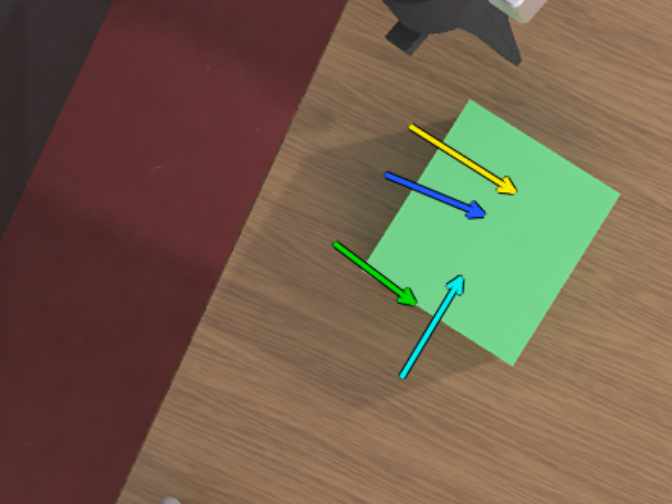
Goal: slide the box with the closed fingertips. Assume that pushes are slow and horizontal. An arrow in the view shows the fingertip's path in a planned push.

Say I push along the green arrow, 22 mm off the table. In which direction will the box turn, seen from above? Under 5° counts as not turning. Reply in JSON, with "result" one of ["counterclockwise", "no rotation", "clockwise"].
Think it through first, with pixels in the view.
The push goes from [335, 244] to [413, 302].
In the view, it goes mostly right.
The center of mass is at [487, 234].
The push's line passes below the center of mass.
Pushing right, below the center of mass, turns it counterclockwise.
Answer: {"result": "counterclockwise"}
